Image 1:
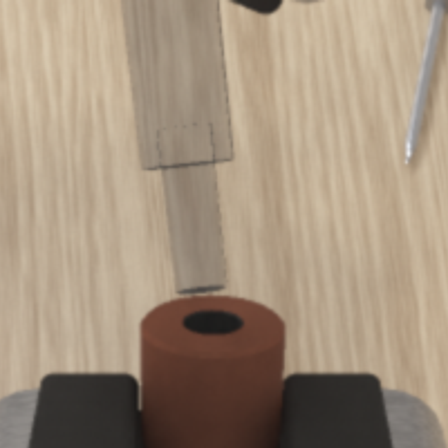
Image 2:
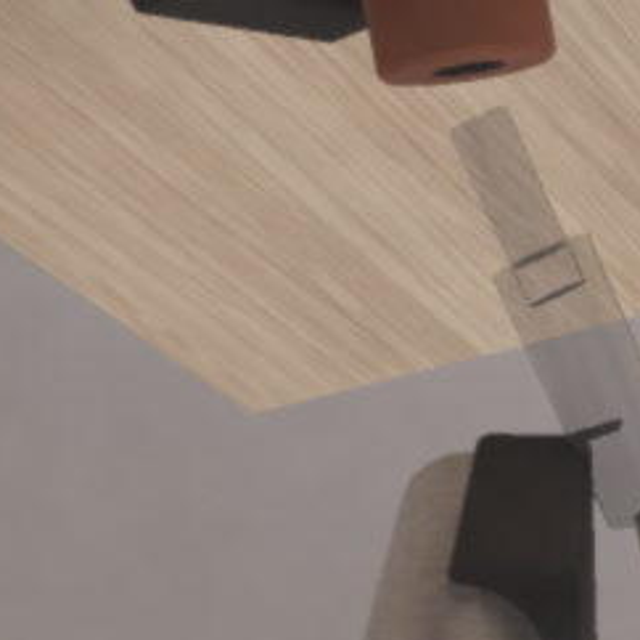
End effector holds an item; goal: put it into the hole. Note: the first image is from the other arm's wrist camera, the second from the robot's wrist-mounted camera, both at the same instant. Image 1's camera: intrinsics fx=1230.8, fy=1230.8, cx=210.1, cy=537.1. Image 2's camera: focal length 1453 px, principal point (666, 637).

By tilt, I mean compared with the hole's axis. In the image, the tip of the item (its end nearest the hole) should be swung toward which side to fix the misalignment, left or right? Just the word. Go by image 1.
left
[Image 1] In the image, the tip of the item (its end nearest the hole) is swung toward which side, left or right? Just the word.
right
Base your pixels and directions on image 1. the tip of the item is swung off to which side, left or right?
right
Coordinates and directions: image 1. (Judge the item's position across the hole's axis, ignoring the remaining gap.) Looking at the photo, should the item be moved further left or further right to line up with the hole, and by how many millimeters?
Further right, 1 mm
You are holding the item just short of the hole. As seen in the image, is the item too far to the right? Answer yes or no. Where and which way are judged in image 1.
No
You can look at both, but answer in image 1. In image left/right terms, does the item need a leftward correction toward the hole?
No
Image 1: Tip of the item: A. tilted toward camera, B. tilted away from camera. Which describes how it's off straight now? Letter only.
A
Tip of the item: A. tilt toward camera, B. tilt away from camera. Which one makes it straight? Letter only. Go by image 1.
B
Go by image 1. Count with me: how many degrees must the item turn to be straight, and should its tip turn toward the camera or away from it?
15 degrees, away from the camera.
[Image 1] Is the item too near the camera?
Yes
